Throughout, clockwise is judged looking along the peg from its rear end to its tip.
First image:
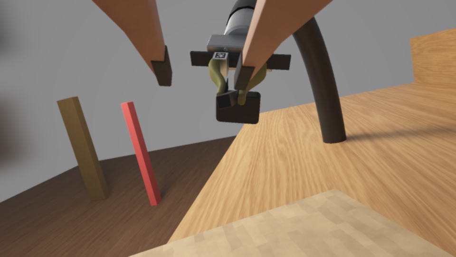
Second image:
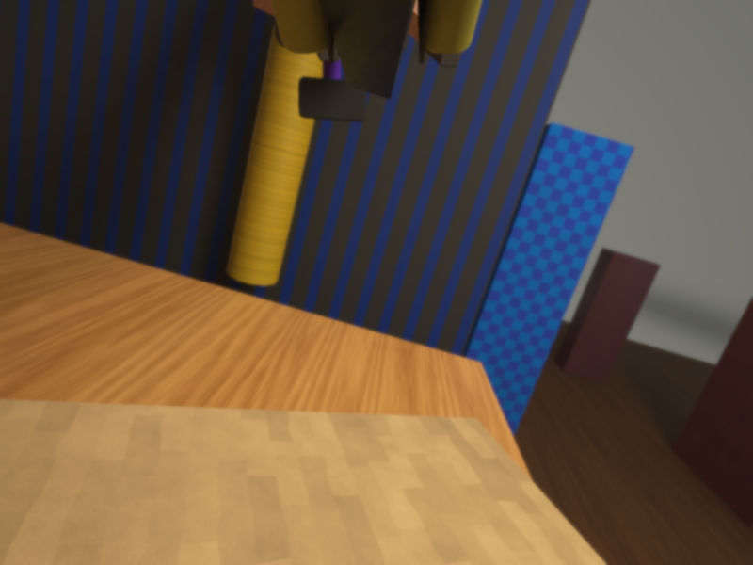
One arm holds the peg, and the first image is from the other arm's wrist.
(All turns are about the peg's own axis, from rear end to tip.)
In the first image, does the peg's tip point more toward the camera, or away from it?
Toward

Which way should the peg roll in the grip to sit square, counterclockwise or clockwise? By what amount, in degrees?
Counterclockwise, 16°
